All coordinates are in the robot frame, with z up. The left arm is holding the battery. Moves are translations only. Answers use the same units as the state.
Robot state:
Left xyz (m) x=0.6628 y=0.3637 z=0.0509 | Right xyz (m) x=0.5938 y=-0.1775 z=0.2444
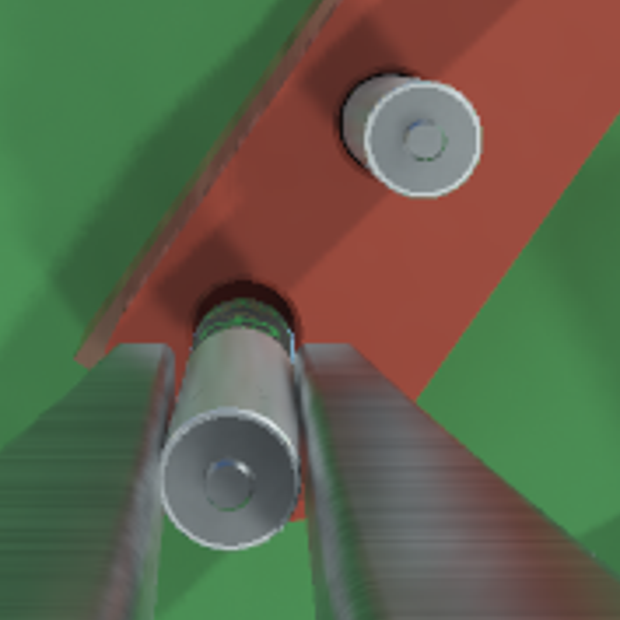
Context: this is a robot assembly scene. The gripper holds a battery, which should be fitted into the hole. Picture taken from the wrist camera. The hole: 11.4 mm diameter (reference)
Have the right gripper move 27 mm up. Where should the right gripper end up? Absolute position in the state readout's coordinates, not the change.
x=0.5938 y=-0.1775 z=0.2714
